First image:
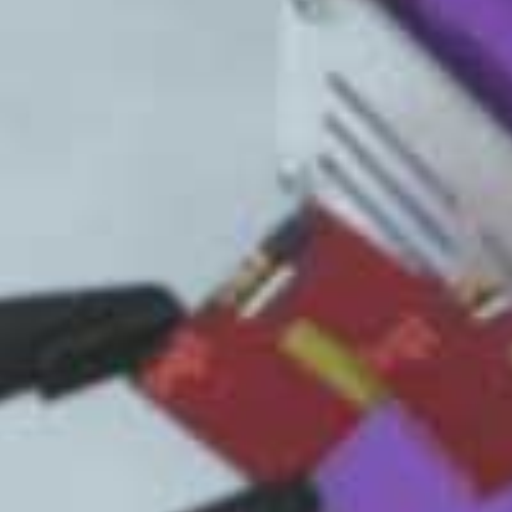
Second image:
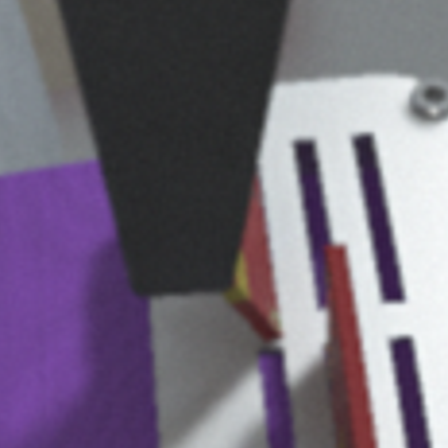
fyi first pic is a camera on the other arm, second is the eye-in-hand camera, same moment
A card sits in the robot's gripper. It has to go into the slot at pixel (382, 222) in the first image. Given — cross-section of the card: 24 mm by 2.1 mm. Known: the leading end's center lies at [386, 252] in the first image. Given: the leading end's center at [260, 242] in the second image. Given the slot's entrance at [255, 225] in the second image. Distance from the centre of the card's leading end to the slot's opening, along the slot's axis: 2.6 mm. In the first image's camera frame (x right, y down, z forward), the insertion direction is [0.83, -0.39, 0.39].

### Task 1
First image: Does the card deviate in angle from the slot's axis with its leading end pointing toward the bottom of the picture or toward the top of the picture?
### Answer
up
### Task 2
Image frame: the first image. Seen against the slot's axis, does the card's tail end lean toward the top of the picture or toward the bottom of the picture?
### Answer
down
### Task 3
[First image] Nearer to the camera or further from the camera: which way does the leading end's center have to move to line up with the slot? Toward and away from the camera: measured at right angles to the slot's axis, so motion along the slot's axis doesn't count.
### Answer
further
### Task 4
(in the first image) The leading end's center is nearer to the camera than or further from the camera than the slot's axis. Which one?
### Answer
nearer
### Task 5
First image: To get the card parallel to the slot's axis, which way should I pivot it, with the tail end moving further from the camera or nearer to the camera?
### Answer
nearer
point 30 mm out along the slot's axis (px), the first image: [171, 330]
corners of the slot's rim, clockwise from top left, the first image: [321, 148], [448, 282], [445, 298], [320, 165]
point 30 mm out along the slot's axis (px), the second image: [233, 44]
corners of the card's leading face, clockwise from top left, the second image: [236, 152], [253, 147], [284, 339], [265, 343]
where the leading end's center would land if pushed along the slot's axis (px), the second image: [261, 254]
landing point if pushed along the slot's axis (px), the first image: [404, 243]
